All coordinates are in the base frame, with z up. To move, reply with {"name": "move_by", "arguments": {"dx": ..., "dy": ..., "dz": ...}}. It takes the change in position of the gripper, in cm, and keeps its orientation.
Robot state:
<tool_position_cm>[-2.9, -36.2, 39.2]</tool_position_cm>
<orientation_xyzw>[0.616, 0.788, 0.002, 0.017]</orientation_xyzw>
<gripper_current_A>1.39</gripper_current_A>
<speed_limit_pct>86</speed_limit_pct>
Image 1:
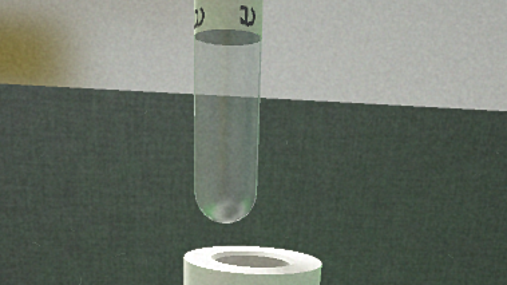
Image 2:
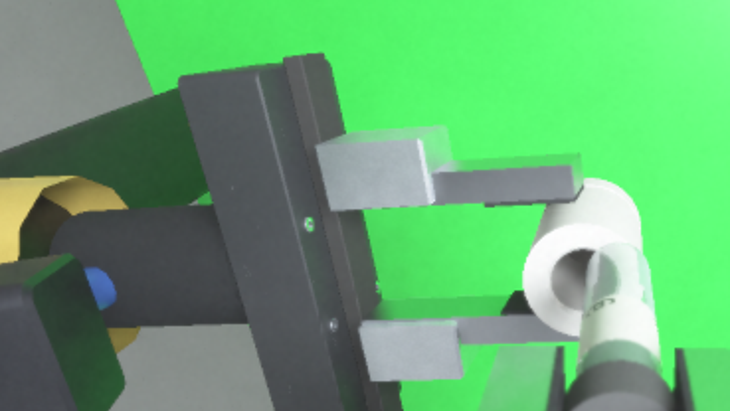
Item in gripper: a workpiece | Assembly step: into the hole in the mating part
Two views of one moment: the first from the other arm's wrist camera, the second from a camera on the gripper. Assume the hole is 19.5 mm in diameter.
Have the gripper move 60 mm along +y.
{"name": "move_by", "arguments": {"dx": 0.0, "dy": 6.0, "dz": 0.0}}
